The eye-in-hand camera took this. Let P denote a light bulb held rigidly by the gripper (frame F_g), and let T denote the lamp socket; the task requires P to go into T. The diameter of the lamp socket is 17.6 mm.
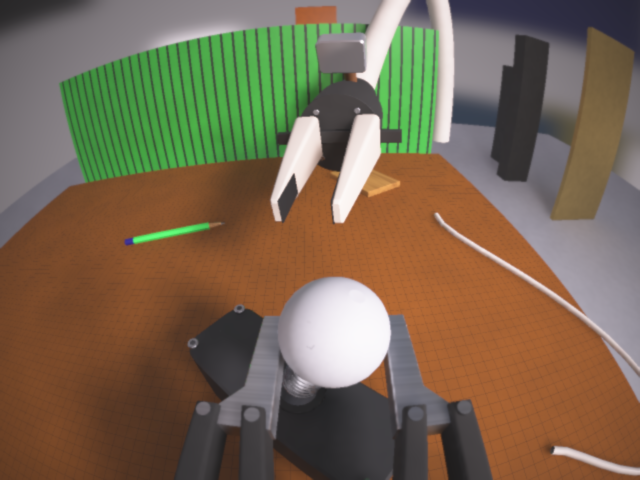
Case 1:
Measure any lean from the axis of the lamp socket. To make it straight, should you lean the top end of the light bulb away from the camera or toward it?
away
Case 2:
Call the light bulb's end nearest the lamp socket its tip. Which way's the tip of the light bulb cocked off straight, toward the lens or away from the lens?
Away
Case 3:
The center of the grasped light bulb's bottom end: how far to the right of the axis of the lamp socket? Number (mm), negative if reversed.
1
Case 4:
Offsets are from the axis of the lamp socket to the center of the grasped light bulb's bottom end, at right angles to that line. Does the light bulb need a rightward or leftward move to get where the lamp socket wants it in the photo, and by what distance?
Leftward, 1 mm
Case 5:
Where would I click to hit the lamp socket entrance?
(298, 388)
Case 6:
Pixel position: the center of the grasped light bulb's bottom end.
(300, 381)
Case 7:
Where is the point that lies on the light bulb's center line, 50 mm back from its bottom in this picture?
(347, 312)
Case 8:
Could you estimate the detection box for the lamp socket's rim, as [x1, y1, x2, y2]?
[279, 371, 318, 405]
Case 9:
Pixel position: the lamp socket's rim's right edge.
(317, 384)
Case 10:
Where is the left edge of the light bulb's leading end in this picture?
(282, 382)
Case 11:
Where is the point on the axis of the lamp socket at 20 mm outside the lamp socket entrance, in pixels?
(293, 365)
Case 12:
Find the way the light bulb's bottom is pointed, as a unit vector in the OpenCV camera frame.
[-0.34, 0.76, 0.55]
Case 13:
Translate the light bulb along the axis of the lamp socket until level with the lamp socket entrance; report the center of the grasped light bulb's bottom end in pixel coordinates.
(301, 388)
